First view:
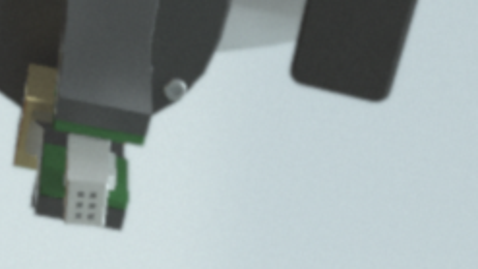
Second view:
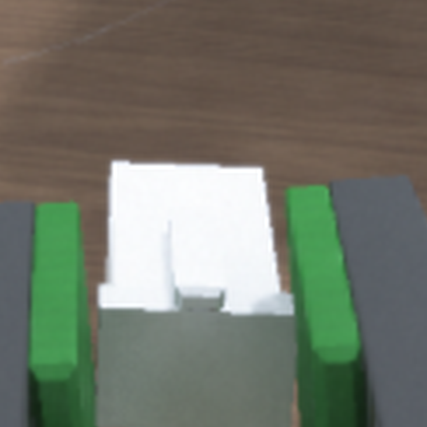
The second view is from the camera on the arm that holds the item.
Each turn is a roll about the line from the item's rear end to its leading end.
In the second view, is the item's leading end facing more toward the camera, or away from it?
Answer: away
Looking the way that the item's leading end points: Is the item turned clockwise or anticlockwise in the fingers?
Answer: clockwise
